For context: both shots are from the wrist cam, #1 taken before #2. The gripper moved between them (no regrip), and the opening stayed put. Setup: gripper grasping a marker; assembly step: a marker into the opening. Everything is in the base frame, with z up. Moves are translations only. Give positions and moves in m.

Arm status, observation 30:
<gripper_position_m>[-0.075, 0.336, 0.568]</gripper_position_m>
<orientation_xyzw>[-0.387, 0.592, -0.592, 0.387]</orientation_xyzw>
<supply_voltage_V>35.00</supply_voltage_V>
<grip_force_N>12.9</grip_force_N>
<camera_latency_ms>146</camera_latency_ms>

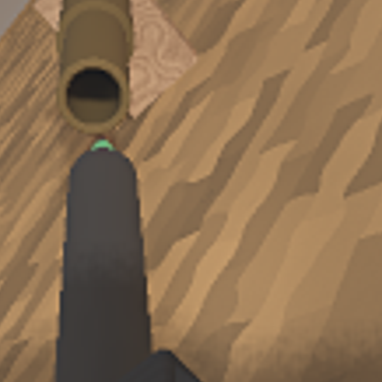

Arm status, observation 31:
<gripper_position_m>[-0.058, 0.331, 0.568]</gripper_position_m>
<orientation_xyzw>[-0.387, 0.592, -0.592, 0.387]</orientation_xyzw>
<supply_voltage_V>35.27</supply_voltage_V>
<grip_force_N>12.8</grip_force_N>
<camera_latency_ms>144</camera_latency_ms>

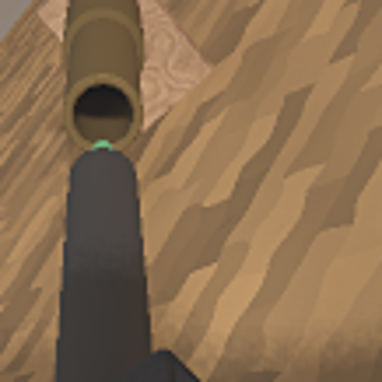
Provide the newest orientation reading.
[-0.387, 0.592, -0.592, 0.387]
